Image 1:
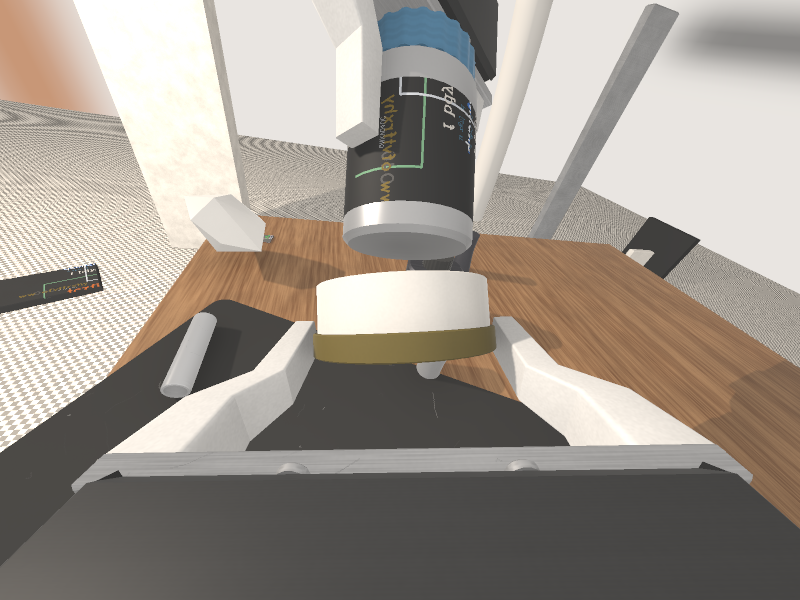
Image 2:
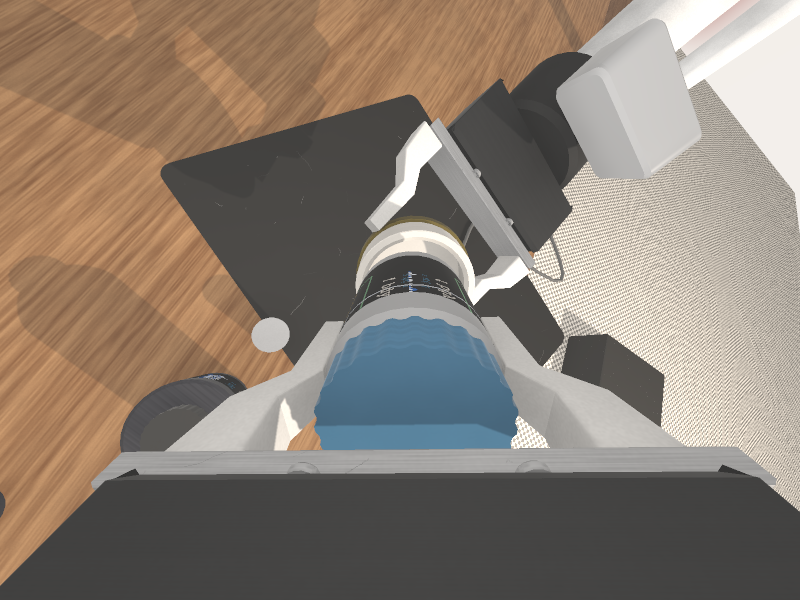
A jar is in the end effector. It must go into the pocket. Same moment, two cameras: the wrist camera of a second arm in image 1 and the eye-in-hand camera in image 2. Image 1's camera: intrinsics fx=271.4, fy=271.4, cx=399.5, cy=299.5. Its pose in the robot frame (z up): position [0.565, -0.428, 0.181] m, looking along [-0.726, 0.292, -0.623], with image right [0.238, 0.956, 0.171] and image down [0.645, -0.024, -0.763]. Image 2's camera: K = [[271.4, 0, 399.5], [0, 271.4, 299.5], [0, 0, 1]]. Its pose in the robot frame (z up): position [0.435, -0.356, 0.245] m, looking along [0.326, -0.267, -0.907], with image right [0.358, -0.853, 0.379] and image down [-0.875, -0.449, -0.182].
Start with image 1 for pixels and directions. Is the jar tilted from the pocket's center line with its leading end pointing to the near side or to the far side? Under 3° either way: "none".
none
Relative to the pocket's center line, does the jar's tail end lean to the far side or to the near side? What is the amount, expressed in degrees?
2° to the near side
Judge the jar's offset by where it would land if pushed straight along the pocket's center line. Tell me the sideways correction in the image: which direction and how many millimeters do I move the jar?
Left, 2.7 mm
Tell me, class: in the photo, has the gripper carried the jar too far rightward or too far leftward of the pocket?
It has carried it too far rightward.
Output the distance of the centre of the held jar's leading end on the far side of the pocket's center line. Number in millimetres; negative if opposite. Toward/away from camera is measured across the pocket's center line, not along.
1.6
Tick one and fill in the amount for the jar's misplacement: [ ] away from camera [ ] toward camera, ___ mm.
Away from camera, 1.6 mm
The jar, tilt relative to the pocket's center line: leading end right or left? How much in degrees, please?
5° left
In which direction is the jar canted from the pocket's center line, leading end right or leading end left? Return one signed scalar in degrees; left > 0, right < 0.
5
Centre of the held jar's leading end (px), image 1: (406, 248)
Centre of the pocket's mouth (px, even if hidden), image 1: (401, 285)
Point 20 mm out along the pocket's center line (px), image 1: (398, 233)
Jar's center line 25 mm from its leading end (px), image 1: (409, 185)
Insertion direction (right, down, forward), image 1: [0.05, 1.00, -0.07]
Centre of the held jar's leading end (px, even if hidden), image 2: (410, 301)
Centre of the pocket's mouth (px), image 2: (415, 289)
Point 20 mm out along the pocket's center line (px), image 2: (418, 309)
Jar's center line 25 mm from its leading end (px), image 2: (411, 328)
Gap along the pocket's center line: 14.1 mm
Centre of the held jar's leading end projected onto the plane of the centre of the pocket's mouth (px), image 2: (409, 287)
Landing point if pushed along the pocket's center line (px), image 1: (408, 285)
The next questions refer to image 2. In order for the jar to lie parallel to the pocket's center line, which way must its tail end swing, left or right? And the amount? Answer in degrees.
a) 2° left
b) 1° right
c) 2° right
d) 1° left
c
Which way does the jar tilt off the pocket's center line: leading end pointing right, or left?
Right
